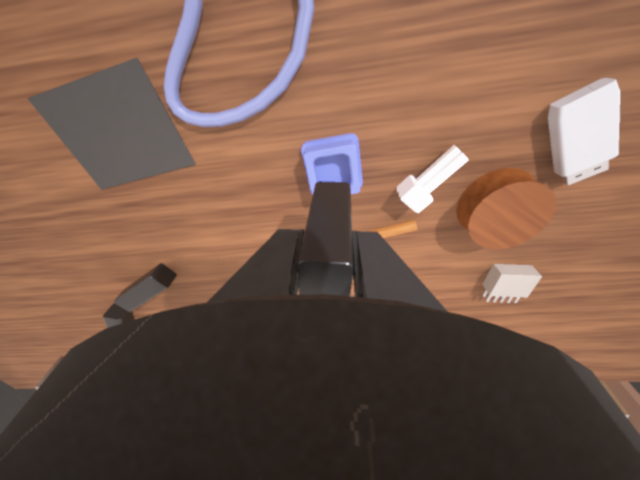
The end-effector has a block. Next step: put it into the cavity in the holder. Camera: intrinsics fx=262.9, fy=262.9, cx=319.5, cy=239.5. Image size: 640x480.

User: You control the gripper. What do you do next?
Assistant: Twist the block 11 deg counterclockwise, as seen from its back end. Then push it straight in.
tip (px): [332, 197]
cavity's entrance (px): [332, 174]
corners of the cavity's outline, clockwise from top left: [311, 159], [348, 153], [352, 187], [318, 192]
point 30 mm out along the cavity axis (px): [332, 201]
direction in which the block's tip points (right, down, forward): [0.08, -0.60, 0.80]
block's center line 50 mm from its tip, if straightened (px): [330, 277]
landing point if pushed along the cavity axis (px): [332, 174]
